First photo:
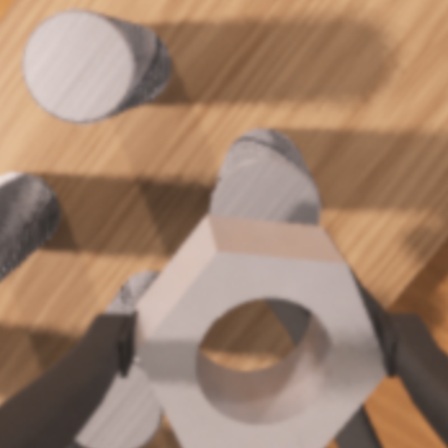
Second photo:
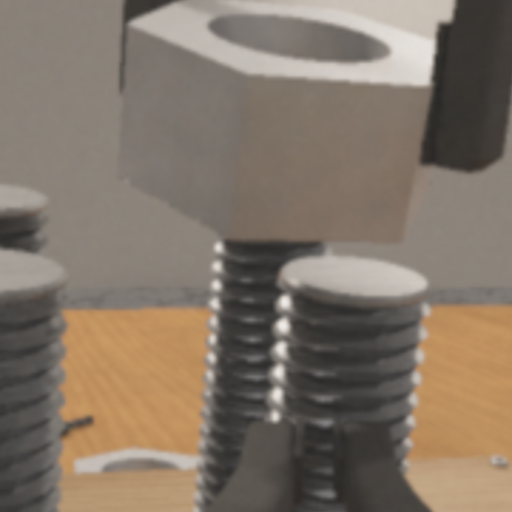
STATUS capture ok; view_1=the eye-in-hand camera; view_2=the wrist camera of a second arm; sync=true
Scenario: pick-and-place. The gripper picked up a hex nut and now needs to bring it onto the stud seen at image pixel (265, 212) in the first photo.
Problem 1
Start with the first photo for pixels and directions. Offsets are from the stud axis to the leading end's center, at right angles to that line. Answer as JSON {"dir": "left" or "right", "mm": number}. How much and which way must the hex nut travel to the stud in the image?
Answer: {"dir": "right", "mm": 3}
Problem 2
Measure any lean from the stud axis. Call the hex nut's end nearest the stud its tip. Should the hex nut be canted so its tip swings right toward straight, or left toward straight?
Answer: Right
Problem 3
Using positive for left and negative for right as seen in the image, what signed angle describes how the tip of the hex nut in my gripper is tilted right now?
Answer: 8°
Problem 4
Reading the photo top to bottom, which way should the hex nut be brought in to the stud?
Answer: Toward the top
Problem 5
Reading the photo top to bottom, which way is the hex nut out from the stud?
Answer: Toward the bottom
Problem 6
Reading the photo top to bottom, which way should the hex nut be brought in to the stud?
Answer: Toward the top
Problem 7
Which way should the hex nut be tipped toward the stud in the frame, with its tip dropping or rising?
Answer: dropping
